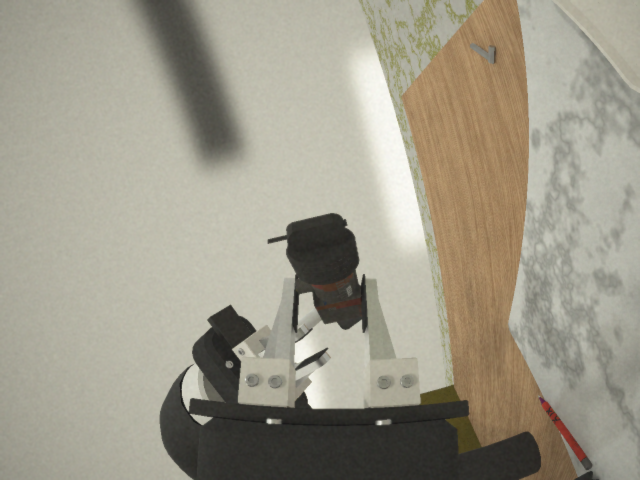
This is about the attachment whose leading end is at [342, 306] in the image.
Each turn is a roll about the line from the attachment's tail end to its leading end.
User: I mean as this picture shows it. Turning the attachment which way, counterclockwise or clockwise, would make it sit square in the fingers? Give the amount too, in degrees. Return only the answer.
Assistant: clockwise, 9°
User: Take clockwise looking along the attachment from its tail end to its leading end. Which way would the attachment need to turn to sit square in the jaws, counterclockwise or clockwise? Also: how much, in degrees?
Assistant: clockwise, 9°
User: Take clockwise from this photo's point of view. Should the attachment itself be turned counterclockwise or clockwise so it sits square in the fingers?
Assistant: clockwise
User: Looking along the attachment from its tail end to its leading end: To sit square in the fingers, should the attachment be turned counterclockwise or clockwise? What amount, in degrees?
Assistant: clockwise, 9°
